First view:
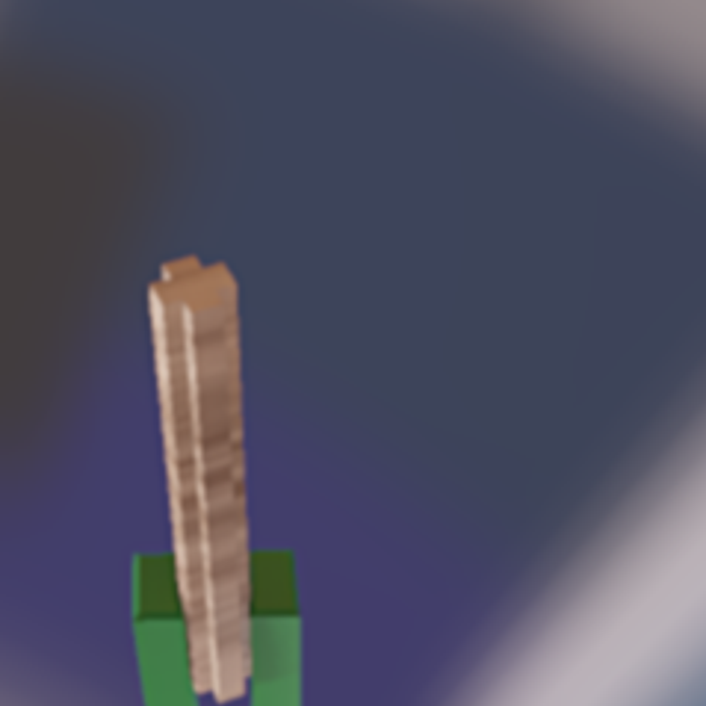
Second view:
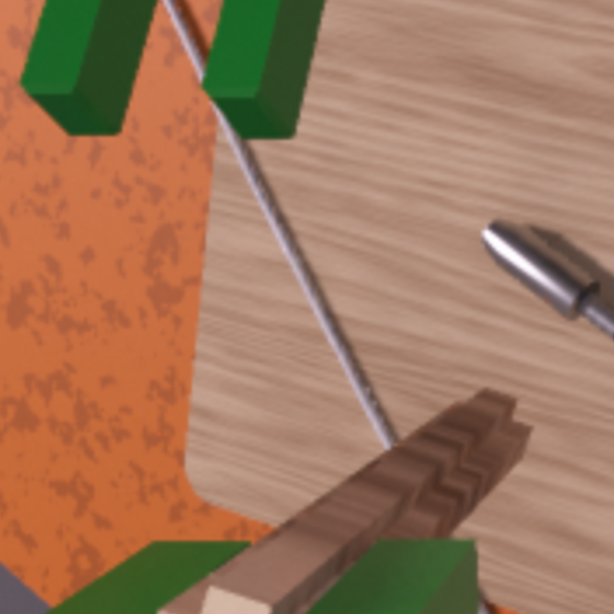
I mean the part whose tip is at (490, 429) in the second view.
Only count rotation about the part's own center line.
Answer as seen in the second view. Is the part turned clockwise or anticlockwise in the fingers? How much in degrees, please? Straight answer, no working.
Clockwise, 20 degrees
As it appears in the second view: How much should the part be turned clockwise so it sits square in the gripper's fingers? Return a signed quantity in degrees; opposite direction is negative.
-20
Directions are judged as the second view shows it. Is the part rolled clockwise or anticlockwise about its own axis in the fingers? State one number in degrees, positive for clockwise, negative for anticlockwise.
20
